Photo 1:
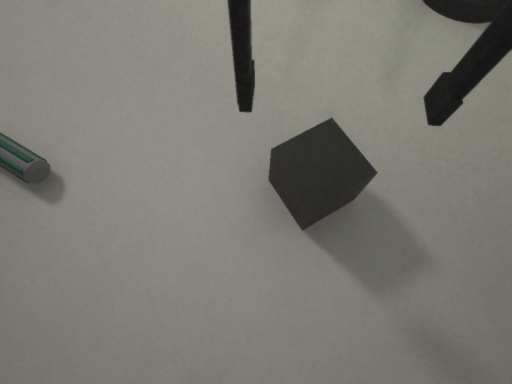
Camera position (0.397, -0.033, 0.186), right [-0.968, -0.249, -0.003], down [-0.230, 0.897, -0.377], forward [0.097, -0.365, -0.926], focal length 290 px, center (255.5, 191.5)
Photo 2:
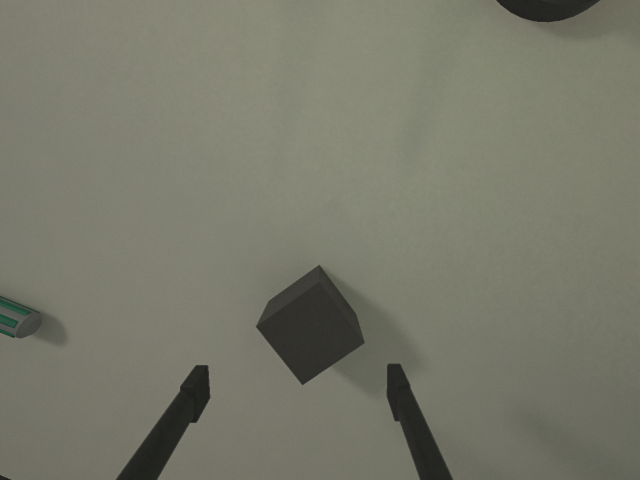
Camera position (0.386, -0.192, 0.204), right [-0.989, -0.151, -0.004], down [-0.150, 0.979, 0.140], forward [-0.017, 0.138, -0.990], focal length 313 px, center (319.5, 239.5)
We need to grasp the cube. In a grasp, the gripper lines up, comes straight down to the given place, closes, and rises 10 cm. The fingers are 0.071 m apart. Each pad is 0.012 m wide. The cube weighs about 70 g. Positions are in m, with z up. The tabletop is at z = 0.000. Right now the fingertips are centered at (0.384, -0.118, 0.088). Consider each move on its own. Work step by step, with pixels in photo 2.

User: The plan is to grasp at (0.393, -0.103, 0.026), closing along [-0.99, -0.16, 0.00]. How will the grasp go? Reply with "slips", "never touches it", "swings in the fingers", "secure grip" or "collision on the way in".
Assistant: Open fingertips: (229, 341) and (346, 340)
Their height above the table: 0.026 m
Way in: a finger hits the cube at (357, 342).
Answer: collision on the way in

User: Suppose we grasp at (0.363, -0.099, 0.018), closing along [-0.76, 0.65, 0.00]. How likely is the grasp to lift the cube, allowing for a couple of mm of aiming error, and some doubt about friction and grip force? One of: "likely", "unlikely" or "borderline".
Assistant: Open fingertips: (297, 307) and (370, 387)
Their height above the table: 0.018 m
Way in: a finger hits the cube at (278, 324).
Answer: unlikely

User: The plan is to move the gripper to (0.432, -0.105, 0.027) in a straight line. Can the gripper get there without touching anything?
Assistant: Path of the gripper's tip: (298, 380) to (222, 330)
Height above the table: 0.088 m to 0.027 m
After 0.059 m, a finger hits the cube at (309, 326).
Answer: No
